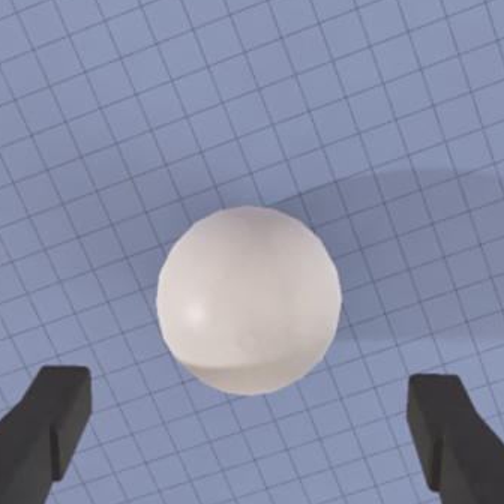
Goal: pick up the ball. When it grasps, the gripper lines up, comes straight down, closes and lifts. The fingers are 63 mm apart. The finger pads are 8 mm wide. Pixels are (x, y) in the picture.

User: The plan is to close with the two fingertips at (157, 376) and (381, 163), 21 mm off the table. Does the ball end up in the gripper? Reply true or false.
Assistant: true
